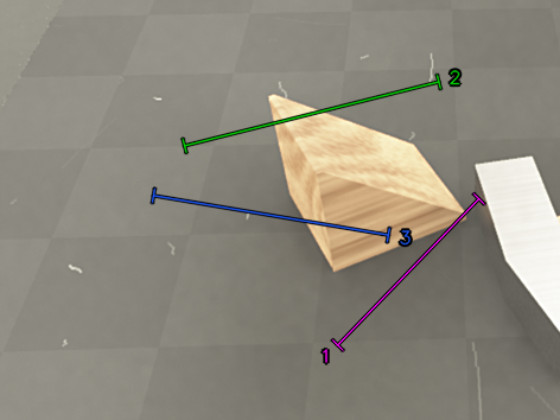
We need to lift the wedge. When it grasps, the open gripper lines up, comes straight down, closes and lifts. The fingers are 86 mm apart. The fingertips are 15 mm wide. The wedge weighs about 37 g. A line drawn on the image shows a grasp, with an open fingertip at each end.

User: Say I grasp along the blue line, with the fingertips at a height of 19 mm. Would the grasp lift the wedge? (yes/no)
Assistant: no
